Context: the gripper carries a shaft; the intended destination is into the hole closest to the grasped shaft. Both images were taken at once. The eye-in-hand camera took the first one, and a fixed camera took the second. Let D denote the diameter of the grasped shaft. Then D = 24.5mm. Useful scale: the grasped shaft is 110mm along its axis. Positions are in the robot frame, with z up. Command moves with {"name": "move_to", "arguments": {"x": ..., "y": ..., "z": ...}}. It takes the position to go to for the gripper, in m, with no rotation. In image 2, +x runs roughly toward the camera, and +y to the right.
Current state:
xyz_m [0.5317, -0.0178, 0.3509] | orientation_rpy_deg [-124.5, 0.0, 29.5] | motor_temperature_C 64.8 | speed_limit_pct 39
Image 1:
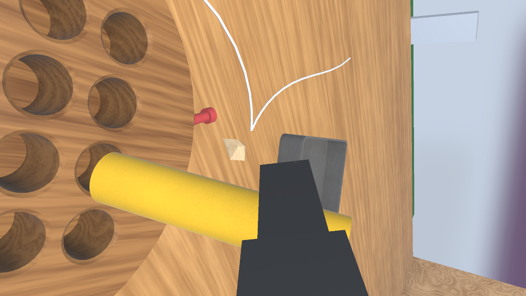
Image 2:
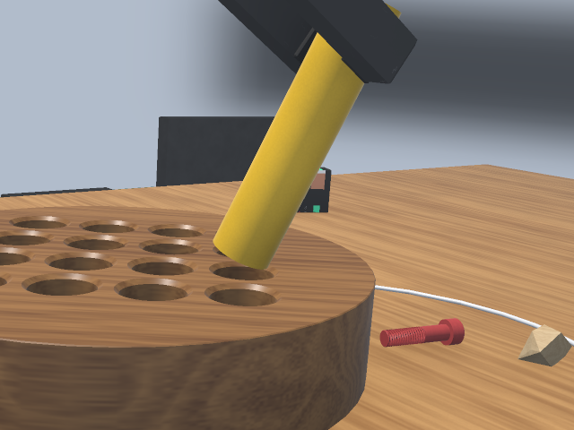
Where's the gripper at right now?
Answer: [0.5317, -0.0178, 0.3509]
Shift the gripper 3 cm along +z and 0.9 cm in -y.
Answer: {"name": "move_to", "arguments": {"x": 0.5317, "y": -0.0268, "z": 0.3809}}
